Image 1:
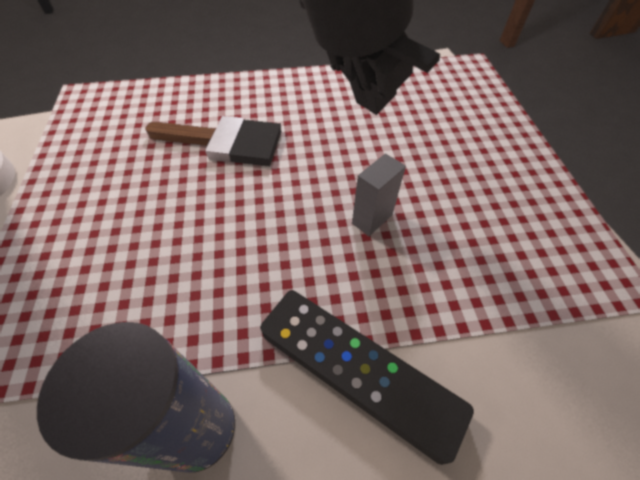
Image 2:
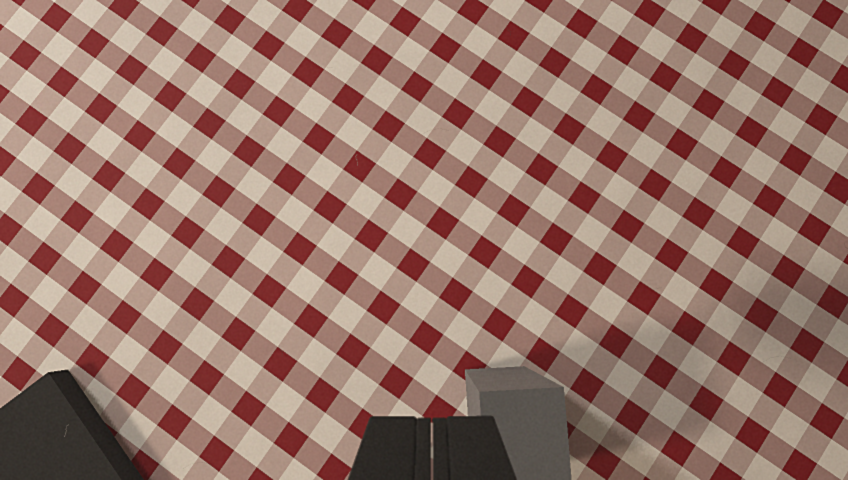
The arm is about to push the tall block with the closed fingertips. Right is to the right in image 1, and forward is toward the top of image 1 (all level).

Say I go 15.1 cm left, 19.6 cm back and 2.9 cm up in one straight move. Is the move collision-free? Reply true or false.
true
